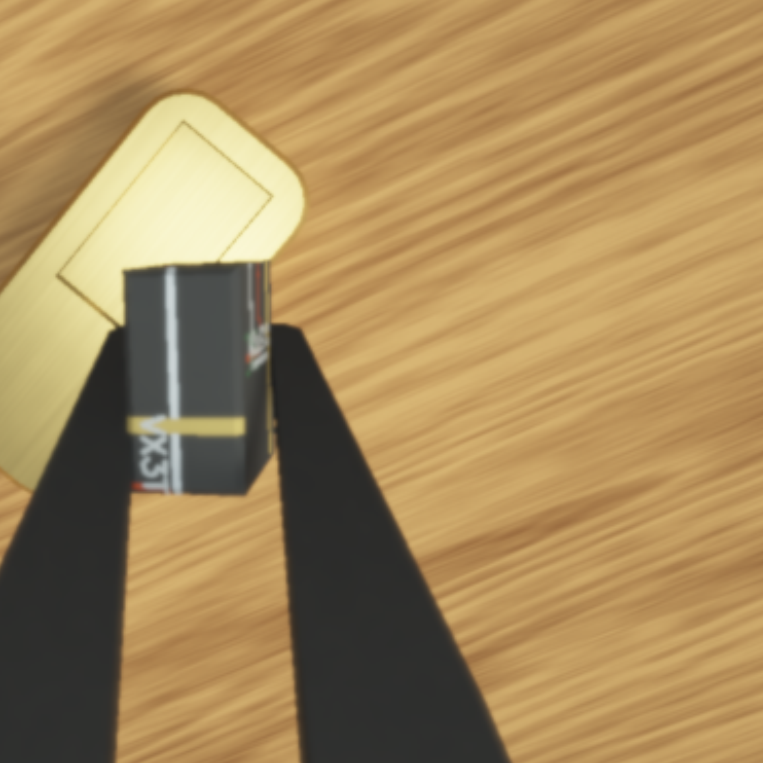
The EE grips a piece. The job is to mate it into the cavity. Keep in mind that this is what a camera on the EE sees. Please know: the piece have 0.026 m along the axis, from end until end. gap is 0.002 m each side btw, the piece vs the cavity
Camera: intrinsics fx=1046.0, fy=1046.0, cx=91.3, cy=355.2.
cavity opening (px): [163, 236]
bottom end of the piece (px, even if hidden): [223, 356]
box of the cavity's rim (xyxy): [54, 119, 274, 350]
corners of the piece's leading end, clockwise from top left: [178, 269], [264, 266], [268, 445], [184, 443]
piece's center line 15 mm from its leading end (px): [201, 371]
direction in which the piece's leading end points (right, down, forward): [0.30, -0.11, 0.95]
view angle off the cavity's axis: 1.8°
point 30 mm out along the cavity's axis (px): [158, 243]
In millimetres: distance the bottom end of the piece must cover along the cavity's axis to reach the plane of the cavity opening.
Hard to tell when looking along the axis: probably 10 to 27 mm. A side view would help.
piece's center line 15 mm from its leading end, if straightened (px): [228, 374]
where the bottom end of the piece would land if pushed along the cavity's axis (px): [219, 342]
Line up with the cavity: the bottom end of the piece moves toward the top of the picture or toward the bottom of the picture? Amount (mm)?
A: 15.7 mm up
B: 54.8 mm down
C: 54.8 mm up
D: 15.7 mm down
A
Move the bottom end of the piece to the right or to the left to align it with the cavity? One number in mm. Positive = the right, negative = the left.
-8.6
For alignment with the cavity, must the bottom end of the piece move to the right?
no
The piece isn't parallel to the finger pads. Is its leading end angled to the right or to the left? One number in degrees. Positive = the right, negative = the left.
11.4
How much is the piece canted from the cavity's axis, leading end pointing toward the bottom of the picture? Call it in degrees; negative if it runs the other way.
1.1
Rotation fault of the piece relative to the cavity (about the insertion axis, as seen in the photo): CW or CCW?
CCW
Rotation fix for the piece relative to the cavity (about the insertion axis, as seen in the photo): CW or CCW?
CW
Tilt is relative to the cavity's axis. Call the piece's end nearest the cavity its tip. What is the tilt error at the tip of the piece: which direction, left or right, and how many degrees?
Right, 12.6°
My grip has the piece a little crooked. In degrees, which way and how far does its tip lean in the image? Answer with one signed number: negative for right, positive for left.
-12.6°
